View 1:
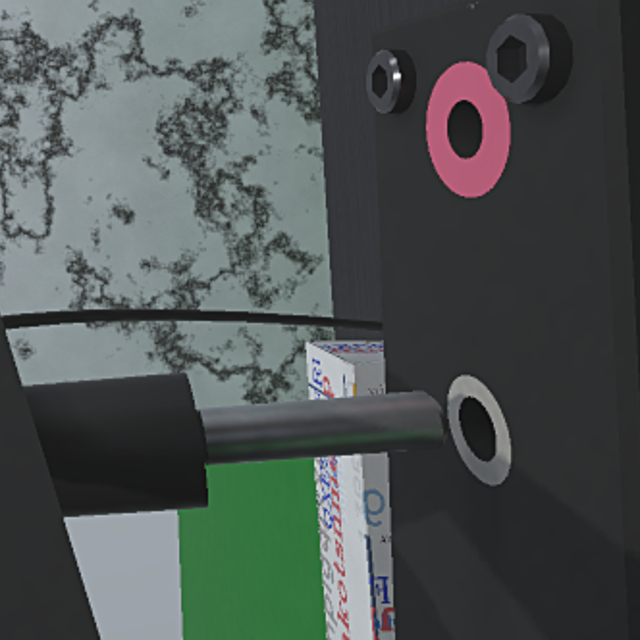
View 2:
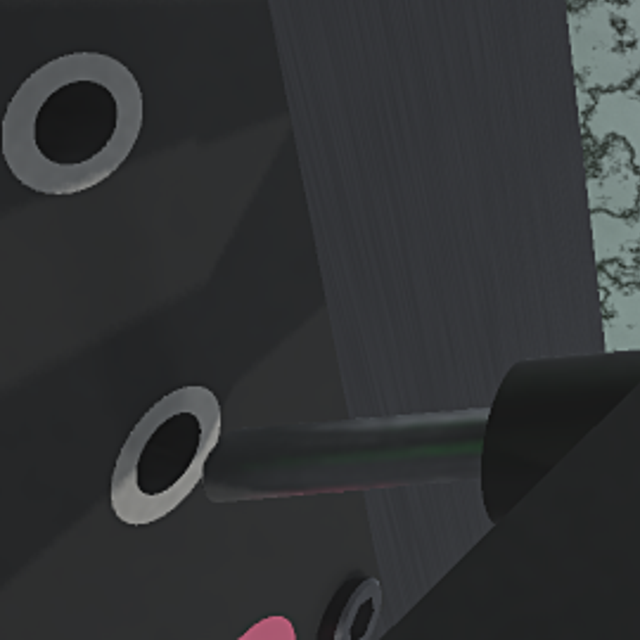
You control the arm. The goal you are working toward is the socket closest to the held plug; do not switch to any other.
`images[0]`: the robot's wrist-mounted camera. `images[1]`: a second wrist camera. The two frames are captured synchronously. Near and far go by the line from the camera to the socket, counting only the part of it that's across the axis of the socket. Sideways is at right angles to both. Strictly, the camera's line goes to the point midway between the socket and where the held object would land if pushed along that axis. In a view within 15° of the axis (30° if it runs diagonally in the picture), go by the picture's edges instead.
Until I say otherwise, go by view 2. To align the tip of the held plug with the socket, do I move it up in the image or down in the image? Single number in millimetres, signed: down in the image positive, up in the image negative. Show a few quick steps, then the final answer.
Leading end at (219, 465), socket at (168, 452)
Gap along the axis ≈ 3.0 mm
Pushed straight in, it lands at (170, 464)
Its miss has a component of 12.2 px down in the image
Scale that way ≈ 20.13 px/mm
Offset = 12.2 / 20.13 = 0.6 mm
Answer: -0.6

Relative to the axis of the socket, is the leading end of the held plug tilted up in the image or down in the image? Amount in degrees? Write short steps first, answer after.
Leading end at (219, 465)
20 mm back along its center line: (550, 437)
If it were straight, that would be at (546, 476)
The difference has a component of 40.4 px up in the image
At about 18.59 px/mm, that's 40.4 / 18.59 = 2.2 mm
Its tail end leans asin(2.2 / 20) = 6° that way, so its leading end points down in the image
Answer: 6° down

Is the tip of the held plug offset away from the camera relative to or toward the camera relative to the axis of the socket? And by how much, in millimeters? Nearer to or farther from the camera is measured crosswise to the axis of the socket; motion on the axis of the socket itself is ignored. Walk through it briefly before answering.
View 2: leading end at (219, 465), socket at (168, 452)
View 1: leading end at (437, 418), socket at (477, 428)
Let g be the gap along the axis, d the offset away from view 2's camera, and s the offset downward in view 2
s ≈ 0.6 mm
In view 2 it looks 2.7 mm out along the axis: 0.81 g + 0.59 d = 2.7
In view 1 it looks -0.7 mm across the axis (down is positive): -0.94 d - 0.33 s = -0.7
Solving: g = 2.9 mm, d = 0.5 mm
Answer: 0.5 mm away

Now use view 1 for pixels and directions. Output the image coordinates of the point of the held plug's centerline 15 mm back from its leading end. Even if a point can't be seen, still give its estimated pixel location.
(234, 434)

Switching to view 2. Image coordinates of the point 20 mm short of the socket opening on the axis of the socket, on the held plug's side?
(497, 463)

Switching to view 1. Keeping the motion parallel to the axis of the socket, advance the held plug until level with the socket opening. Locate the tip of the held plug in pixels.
(478, 418)
